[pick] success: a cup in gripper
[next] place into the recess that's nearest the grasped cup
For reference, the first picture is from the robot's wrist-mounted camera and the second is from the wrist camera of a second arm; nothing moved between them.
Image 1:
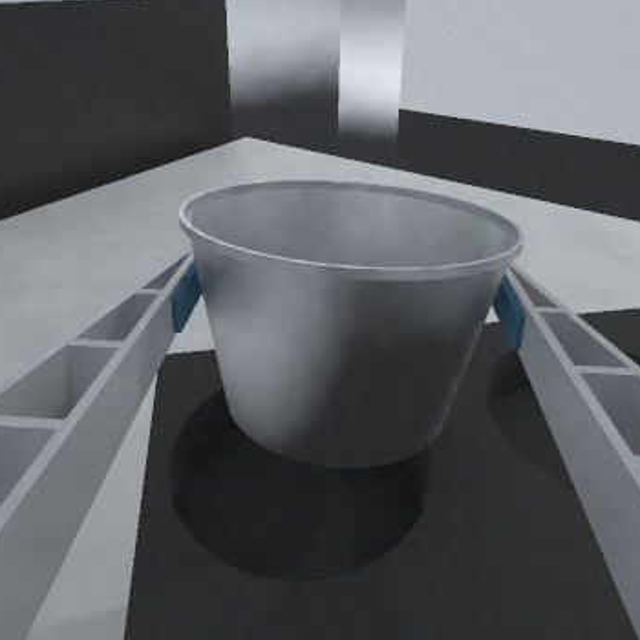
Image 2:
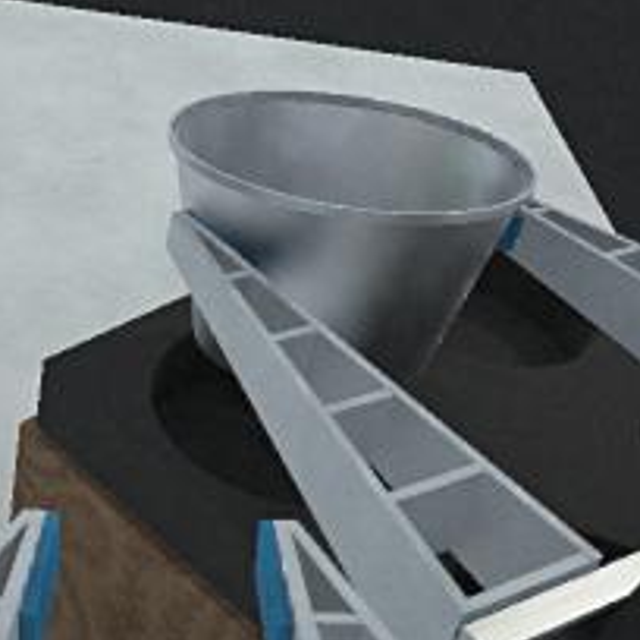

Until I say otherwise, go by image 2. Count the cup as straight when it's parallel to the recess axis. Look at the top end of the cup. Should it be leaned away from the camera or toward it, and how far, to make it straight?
Toward the camera, 8.3 degrees
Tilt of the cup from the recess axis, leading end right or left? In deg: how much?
right, 5.6 degrees
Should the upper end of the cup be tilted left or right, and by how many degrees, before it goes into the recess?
Right, 5.6 degrees
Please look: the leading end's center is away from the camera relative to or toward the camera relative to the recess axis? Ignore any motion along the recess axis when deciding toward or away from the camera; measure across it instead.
away
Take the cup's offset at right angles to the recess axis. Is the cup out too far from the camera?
Yes
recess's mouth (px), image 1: (300, 451)
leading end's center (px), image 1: (335, 394)
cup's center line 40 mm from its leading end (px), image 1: (346, 242)
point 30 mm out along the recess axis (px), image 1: (300, 352)
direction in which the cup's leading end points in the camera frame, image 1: [-0.06, 0.97, 0.22]
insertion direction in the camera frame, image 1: [-0.01, 0.92, 0.38]
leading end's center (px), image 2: (308, 340)
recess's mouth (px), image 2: (284, 406)
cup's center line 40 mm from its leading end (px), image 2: (342, 176)
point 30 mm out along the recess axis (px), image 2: (317, 303)
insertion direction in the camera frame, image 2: [-0.12, 0.73, 0.67]
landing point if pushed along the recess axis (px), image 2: (295, 379)
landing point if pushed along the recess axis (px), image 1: (334, 431)
